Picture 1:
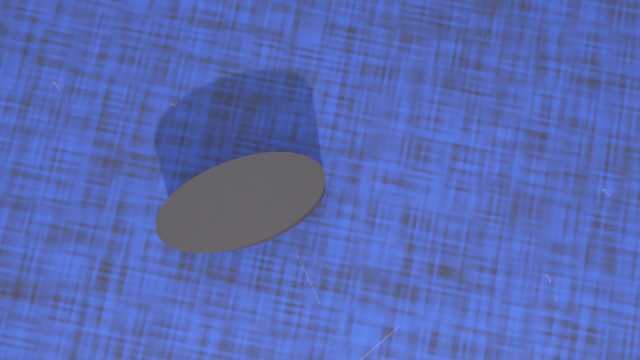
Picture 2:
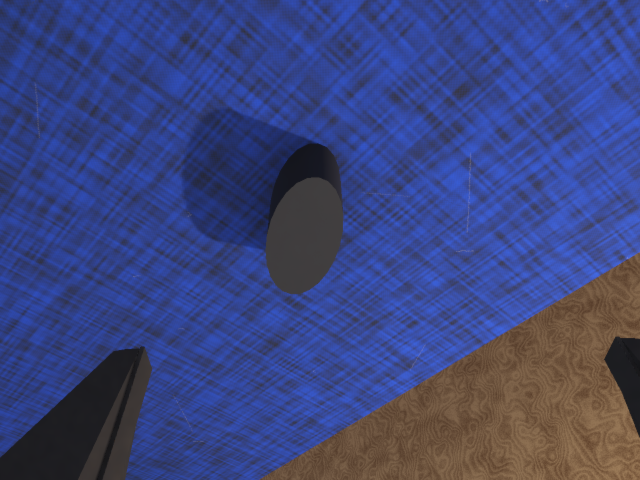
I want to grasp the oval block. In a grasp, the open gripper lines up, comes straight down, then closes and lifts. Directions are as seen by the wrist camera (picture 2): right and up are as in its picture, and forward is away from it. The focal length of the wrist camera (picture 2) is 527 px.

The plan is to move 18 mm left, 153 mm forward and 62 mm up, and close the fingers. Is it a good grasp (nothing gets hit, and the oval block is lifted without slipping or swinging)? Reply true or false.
false

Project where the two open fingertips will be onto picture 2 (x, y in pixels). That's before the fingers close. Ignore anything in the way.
(215, 154) and (394, 150)
